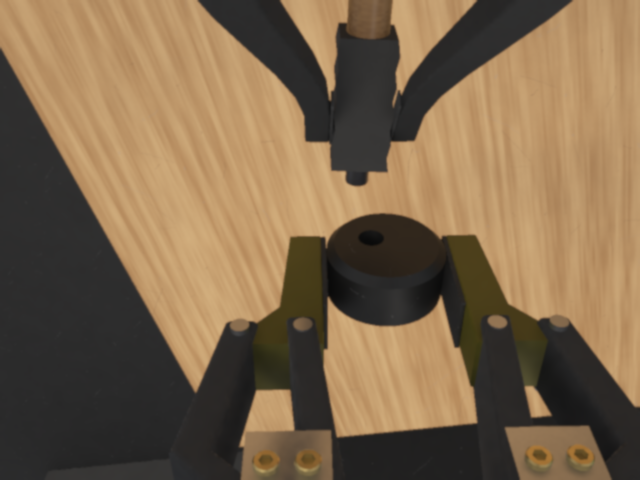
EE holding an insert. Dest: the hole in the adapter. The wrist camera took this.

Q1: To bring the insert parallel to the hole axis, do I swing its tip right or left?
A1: right

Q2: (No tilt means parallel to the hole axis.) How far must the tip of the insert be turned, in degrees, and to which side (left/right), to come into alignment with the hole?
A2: 1.9 degrees, right

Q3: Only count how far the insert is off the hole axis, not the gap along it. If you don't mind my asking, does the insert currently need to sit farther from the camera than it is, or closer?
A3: closer

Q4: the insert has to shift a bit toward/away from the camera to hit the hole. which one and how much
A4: toward, 5.4 mm

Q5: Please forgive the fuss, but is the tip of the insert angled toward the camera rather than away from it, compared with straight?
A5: Yes

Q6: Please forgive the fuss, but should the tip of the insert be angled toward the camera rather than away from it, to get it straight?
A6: No

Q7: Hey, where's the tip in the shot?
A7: [356, 180]

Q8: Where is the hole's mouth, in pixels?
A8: [371, 237]

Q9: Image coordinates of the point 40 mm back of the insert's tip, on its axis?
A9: [367, 39]

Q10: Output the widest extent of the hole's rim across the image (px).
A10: 26 px

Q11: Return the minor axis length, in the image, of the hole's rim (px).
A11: 16 px

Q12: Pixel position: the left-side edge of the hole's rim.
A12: [358, 237]

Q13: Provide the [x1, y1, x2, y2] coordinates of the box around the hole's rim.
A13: [358, 230, 384, 245]

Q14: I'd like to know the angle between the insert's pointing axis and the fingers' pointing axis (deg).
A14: 40.7°

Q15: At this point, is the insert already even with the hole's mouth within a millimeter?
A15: no

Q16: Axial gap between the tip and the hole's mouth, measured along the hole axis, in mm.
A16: 15.6 mm

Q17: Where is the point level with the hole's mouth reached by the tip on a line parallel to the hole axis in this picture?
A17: [354, 226]
